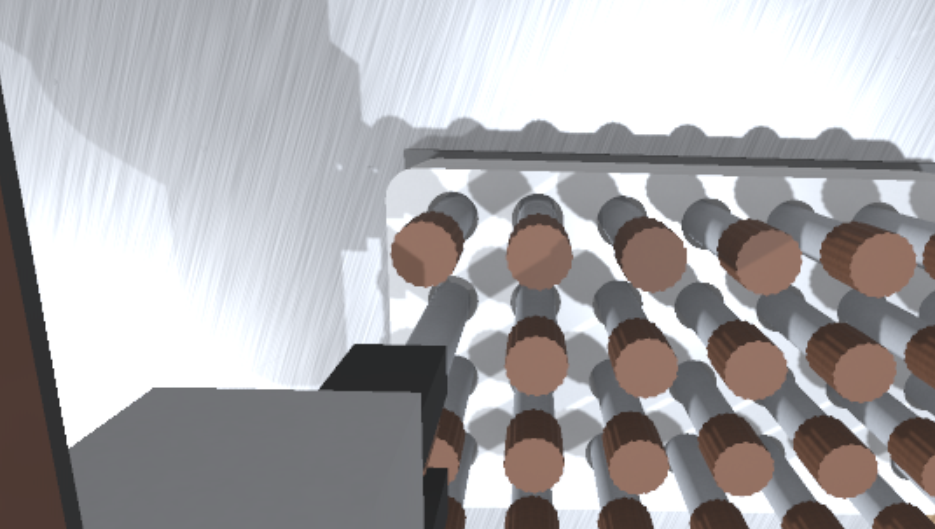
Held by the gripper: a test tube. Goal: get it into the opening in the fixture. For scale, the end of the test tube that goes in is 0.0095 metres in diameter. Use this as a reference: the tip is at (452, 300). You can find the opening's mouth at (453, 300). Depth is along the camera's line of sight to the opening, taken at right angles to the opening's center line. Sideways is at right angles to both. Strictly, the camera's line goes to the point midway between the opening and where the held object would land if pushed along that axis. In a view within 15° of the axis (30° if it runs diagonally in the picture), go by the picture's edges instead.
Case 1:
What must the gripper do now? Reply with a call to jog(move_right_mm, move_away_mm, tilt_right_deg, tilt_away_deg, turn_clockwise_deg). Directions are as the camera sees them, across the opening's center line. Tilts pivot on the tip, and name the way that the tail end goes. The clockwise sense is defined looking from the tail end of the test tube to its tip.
jog(0.2, 0.5, 0, 0, 0)
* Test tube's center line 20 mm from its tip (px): (442, 322)
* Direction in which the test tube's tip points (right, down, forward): [-0.01, -0.30, 0.95]
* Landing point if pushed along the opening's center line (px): (453, 298)
